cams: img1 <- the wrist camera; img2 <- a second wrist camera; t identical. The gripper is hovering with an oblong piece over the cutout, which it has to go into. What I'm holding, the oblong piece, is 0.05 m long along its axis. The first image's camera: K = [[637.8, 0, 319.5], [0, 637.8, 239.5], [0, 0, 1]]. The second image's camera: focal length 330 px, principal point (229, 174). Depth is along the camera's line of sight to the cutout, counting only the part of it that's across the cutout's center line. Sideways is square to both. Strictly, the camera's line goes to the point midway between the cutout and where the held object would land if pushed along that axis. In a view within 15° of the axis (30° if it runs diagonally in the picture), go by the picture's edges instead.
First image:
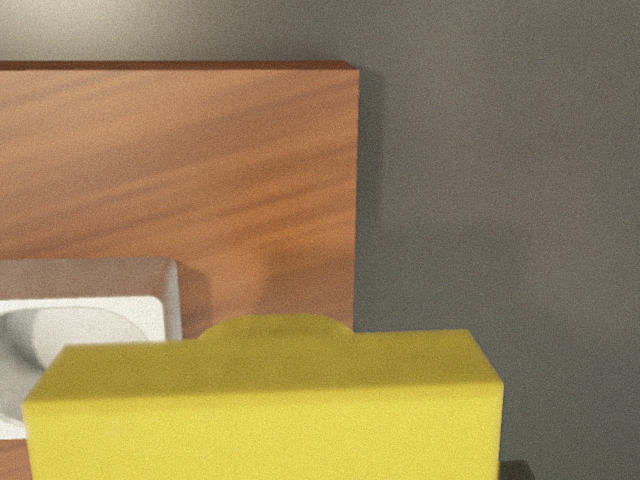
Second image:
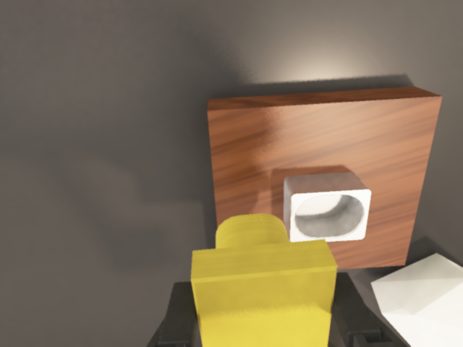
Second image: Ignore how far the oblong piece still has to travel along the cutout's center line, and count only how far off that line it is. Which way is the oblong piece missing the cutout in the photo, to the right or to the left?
It's missing it to the left.
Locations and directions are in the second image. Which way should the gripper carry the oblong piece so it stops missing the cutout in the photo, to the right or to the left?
It should carry it to the right.
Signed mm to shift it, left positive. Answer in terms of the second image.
-41 mm
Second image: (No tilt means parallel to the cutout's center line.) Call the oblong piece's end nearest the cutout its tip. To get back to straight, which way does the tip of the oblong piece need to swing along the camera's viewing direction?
Away from the camera
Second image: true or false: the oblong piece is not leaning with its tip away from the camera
true
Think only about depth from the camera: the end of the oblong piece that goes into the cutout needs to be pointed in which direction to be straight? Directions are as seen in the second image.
Away from the camera
